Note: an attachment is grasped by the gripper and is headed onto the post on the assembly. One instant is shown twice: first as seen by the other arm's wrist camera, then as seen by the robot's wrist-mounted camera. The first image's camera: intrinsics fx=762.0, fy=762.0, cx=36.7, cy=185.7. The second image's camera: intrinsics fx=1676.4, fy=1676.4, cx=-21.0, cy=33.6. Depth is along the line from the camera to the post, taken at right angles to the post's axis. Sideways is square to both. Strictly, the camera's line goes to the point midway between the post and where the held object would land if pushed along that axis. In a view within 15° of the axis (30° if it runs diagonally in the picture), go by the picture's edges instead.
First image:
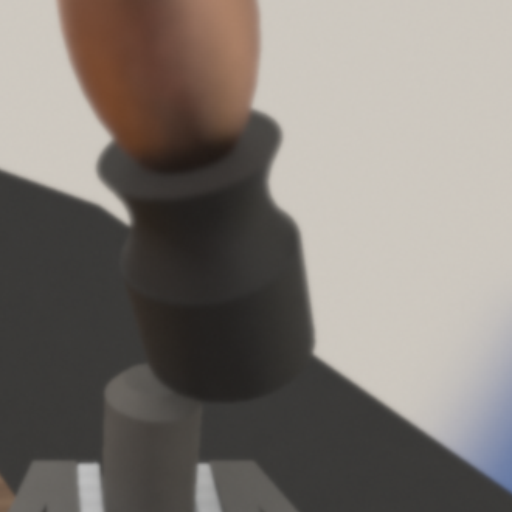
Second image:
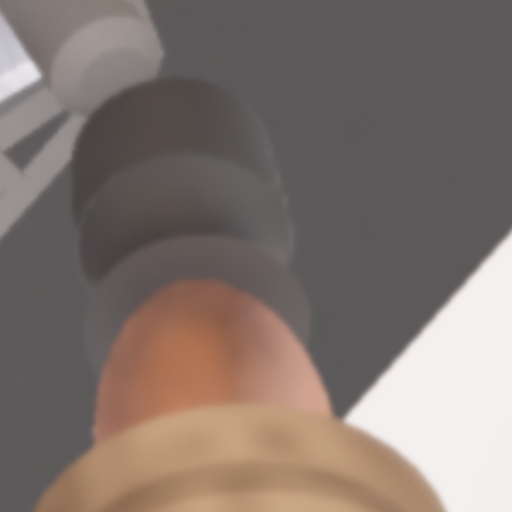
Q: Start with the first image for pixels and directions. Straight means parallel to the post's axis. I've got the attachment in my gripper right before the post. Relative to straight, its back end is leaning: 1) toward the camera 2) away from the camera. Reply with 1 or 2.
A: 1

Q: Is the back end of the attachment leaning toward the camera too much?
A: Yes

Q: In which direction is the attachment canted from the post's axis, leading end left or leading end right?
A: Right

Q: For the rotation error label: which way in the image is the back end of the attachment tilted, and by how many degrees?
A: Left, 13°
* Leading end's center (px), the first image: x=228, y=342
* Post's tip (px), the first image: x=153, y=379
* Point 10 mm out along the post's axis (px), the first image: x=158, y=283
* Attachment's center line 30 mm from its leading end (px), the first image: x=165, y=50
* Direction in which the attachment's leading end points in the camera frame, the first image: [0.28, 0.84, 0.46]
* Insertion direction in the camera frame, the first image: [0.00, 0.96, 0.27]
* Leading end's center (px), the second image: x=170, y=164
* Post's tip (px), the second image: x=114, y=79
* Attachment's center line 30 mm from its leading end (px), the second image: x=210, y=414
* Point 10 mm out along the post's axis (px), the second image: x=166, y=153
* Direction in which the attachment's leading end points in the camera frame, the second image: [0.02, -0.45, 0.89]
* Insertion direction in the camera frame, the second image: [-0.32, -0.52, 0.79]
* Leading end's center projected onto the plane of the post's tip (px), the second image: x=149, y=133
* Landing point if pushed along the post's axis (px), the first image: x=225, y=382
